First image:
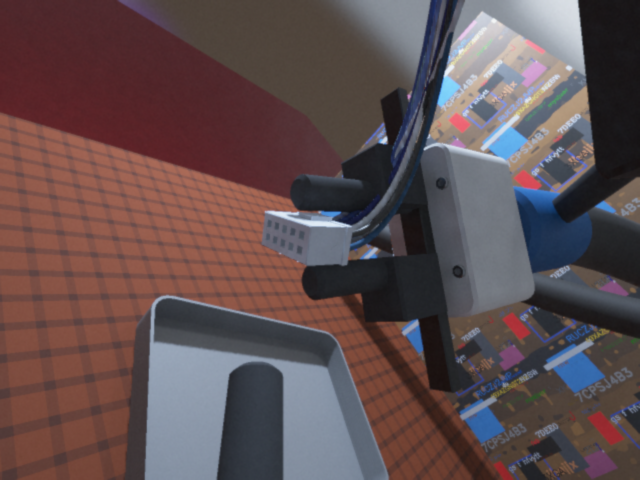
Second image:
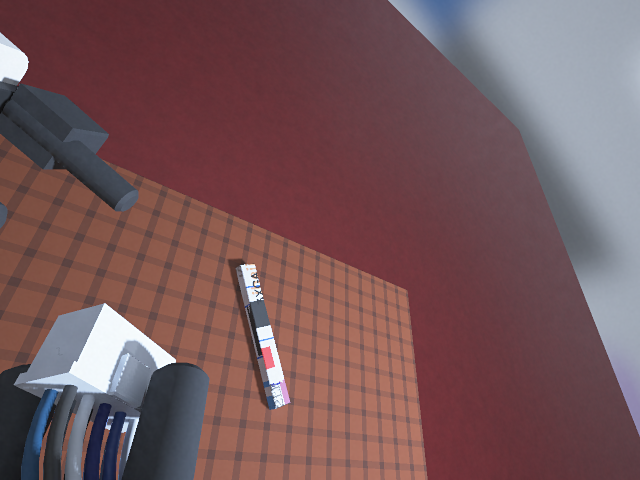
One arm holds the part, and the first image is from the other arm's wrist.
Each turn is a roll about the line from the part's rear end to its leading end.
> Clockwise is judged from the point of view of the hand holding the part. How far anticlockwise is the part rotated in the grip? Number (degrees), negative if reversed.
+23.8

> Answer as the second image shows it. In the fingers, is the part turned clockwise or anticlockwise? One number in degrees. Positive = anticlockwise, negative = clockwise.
+23.8

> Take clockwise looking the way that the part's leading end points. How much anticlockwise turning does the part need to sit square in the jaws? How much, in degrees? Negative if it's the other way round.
-23.8
